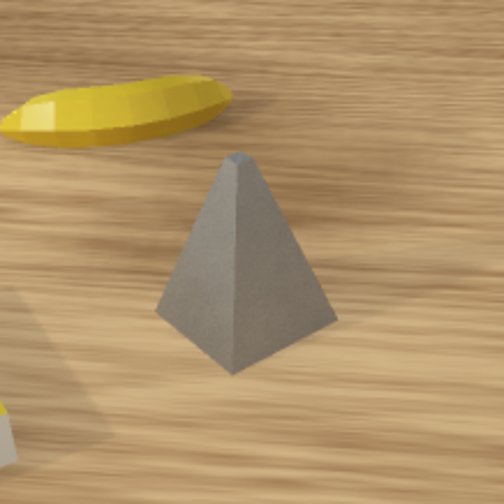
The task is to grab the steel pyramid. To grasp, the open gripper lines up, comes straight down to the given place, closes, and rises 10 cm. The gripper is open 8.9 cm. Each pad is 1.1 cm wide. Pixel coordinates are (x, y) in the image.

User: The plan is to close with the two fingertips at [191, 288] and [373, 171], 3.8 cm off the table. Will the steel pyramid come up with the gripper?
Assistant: No
